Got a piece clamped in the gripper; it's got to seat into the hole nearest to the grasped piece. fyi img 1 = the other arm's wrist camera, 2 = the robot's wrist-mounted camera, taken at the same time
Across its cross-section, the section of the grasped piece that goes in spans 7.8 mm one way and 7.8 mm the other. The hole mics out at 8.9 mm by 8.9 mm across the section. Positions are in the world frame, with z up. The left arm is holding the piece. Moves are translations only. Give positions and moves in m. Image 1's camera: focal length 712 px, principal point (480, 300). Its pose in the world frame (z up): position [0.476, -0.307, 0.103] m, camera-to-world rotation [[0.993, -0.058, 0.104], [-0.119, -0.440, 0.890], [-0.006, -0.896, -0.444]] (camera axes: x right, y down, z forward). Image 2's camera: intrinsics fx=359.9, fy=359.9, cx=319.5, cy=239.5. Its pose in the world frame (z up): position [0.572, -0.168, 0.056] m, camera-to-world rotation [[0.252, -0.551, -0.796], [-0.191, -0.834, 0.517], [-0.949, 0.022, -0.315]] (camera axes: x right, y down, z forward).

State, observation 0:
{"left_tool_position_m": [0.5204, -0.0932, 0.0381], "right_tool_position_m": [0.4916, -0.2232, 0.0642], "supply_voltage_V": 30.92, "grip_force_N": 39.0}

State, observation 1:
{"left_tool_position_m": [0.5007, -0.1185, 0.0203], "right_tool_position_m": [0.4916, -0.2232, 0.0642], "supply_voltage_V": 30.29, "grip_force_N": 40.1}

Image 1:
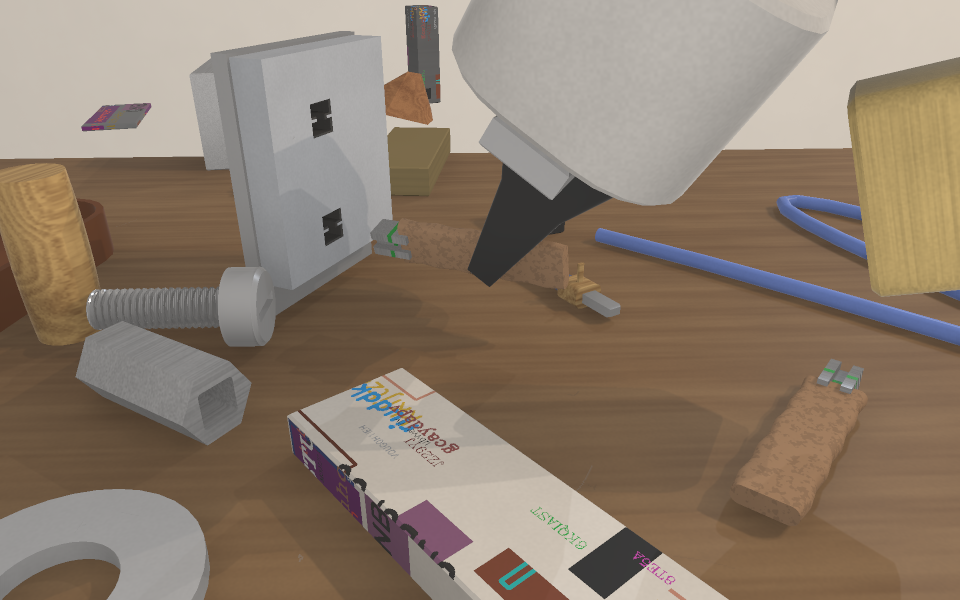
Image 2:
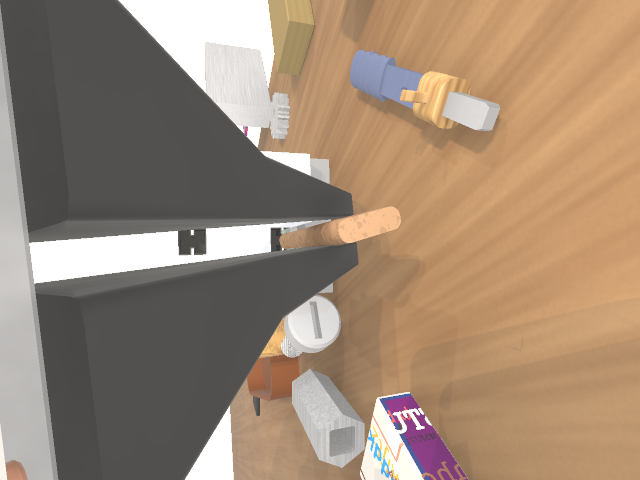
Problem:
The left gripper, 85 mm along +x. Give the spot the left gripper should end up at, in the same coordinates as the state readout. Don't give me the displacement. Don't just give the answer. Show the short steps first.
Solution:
Now at [0.5007, -0.1185, 0.0203]
Move by [0.0850, 0.0000, 0.0000]
x: 0.5007 + 0.0850 = 0.5857
y: -0.1185 + 0.0000 = -0.1185
z: 0.0203 + 0.0000 = 0.0203
So: [0.5857, -0.1185, 0.0203]
